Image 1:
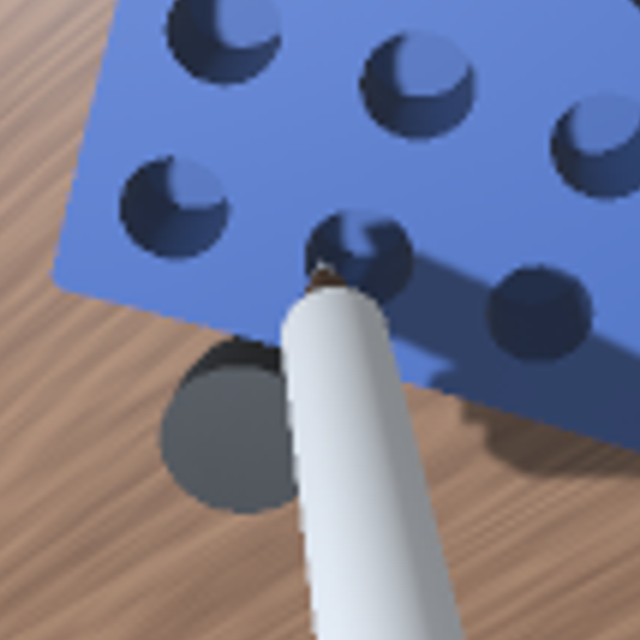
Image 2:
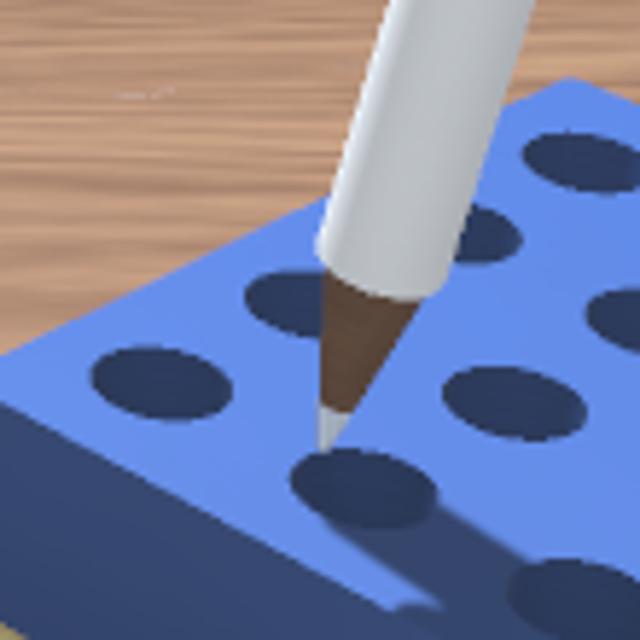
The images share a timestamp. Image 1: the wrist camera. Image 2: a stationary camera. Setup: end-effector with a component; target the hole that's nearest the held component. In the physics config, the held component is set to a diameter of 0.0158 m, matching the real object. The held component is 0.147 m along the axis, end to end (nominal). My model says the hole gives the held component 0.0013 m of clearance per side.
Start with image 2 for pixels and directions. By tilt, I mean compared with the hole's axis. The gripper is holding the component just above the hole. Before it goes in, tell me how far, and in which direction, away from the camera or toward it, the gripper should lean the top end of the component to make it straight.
2 degrees, away from the camera

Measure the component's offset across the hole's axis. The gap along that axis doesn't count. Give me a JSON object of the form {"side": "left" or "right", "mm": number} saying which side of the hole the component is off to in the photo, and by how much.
{"side": "left", "mm": 5.6}

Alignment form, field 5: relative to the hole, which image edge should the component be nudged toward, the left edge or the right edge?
Right edge

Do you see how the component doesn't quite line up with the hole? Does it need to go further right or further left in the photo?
It needs to go further right.

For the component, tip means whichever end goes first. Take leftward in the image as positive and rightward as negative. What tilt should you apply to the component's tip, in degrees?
-7°

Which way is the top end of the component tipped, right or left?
It's tipped right.

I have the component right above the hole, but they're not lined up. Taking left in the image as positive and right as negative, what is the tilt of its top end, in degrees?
-7°

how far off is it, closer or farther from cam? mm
farther, 1.9 mm
